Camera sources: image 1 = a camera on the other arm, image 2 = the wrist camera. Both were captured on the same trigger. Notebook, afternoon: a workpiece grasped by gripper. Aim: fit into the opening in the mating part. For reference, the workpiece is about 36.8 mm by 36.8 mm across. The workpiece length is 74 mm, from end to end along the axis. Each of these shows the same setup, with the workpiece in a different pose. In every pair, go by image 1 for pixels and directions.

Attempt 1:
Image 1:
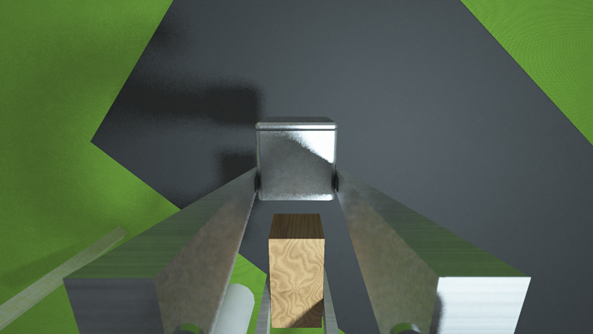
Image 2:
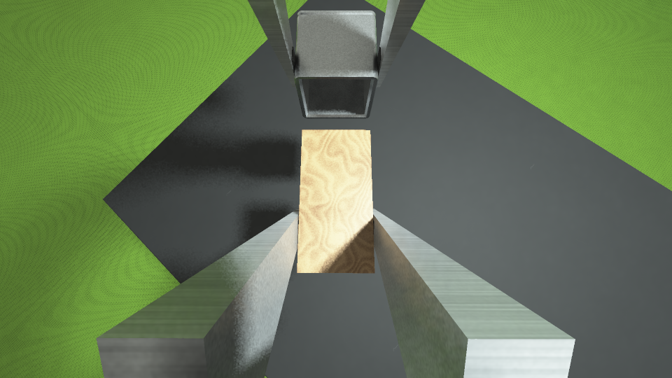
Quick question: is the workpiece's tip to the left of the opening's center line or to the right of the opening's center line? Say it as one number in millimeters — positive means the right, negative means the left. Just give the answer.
0.0
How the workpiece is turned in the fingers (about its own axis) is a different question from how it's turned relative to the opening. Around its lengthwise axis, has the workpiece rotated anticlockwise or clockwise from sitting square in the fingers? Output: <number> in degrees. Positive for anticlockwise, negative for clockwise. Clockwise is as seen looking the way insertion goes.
0
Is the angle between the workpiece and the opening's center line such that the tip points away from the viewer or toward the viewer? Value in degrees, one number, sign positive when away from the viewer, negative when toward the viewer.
0
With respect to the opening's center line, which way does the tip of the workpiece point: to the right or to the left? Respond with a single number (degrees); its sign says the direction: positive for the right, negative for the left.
0
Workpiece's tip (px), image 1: (296, 225)
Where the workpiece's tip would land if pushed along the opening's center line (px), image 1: (296, 186)

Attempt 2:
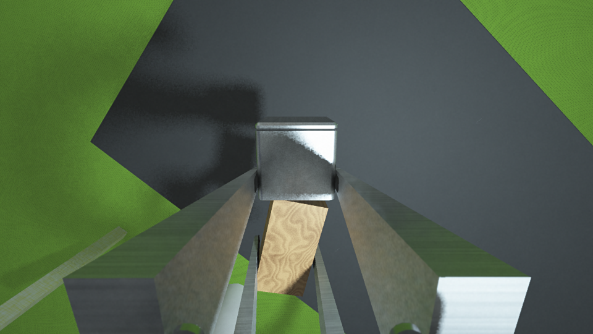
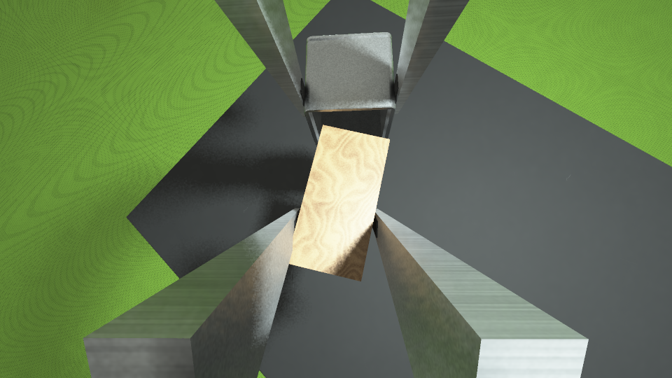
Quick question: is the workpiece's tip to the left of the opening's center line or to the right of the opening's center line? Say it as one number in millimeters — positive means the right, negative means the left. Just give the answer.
2.1
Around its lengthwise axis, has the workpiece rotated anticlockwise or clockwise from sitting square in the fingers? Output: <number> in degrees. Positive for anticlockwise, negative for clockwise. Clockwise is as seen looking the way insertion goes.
0
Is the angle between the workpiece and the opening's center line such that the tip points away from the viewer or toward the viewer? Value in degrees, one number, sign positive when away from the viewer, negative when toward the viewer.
0
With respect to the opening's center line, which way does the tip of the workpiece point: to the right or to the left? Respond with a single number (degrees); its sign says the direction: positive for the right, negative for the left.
13
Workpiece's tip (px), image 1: (299, 192)
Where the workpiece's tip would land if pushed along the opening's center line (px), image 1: (299, 183)

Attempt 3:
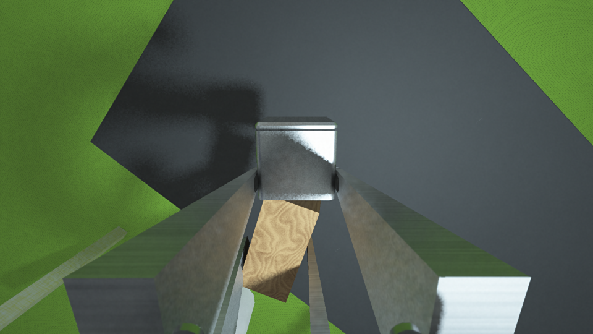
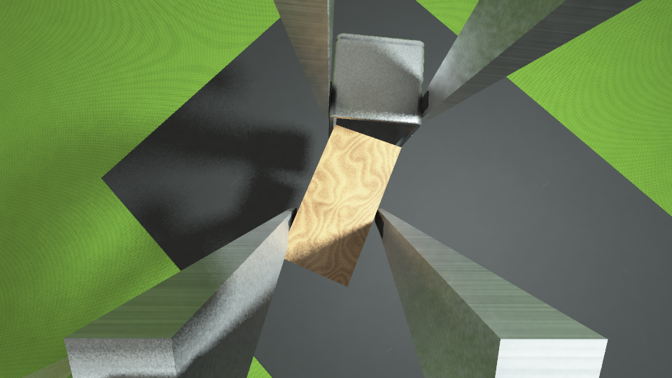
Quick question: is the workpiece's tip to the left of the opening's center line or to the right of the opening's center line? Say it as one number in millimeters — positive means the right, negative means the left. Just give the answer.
-0.2
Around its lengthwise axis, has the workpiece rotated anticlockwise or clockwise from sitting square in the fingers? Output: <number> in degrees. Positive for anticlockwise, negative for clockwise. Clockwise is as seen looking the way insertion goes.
6
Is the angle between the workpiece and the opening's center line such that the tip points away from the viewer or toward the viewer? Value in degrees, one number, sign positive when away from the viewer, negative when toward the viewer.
0
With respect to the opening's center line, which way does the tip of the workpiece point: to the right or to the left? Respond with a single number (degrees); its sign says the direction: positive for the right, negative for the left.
18
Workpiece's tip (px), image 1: (296, 193)
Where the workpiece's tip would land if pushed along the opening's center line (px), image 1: (296, 185)

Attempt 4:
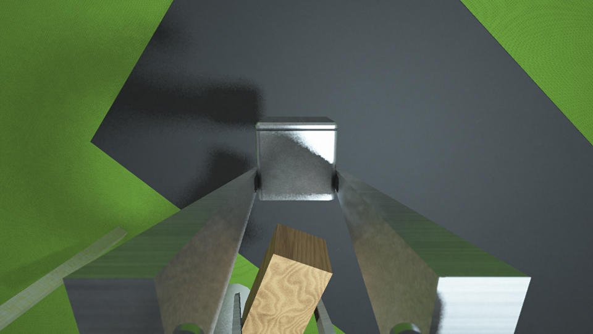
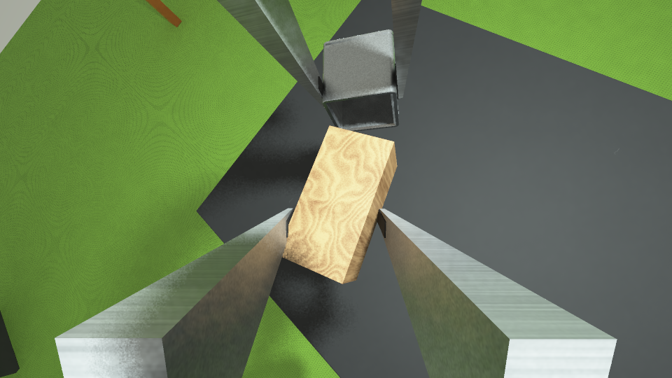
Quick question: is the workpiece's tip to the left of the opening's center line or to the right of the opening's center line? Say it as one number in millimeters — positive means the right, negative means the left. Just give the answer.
4.1
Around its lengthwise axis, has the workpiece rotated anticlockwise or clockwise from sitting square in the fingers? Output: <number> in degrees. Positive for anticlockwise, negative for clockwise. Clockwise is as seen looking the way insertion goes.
15
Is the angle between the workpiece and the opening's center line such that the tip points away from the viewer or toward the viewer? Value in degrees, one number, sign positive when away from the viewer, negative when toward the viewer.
1
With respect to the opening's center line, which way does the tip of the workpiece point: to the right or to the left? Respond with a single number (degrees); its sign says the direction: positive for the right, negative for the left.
21
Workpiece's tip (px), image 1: (302, 245)
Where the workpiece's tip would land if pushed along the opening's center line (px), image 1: (302, 198)

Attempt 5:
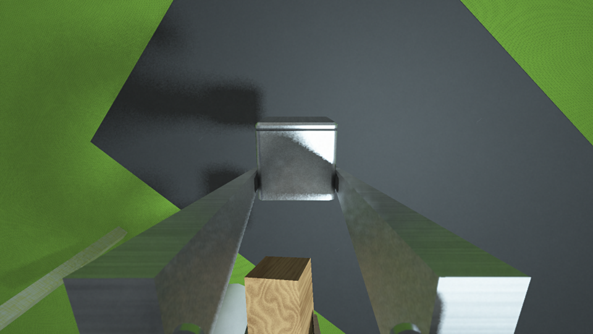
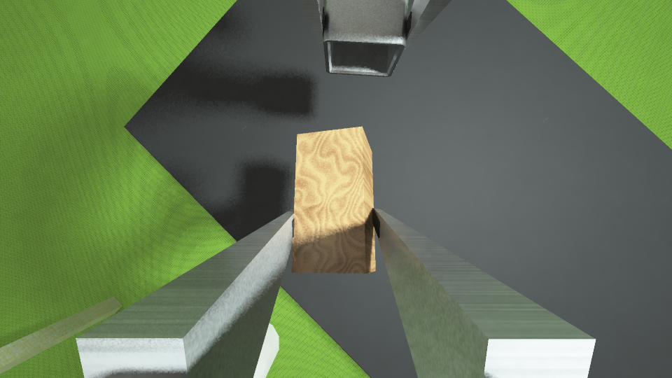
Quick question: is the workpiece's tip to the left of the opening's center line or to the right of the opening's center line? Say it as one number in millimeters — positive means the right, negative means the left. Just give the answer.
-12.4
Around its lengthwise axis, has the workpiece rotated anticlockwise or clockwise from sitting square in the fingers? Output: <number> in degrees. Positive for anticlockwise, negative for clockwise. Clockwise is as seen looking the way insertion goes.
15
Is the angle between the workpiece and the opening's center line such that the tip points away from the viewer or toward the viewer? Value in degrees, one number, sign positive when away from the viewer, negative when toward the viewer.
15
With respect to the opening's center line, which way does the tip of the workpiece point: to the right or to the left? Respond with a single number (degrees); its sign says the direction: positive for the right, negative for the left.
-3
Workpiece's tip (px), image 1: (279, 266)
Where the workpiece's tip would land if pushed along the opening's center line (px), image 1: (278, 193)
